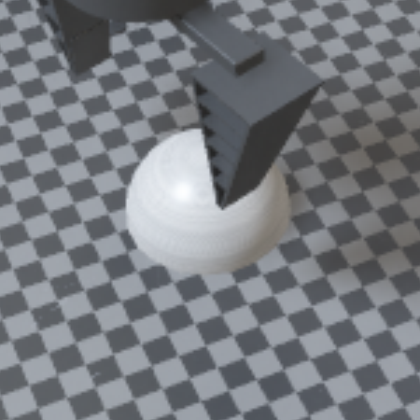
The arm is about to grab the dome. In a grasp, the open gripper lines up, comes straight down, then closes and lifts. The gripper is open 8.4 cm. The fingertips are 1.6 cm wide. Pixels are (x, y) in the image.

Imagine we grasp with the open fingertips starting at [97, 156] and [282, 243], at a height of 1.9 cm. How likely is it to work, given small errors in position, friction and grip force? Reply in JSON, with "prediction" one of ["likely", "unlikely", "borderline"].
{"prediction": "borderline"}
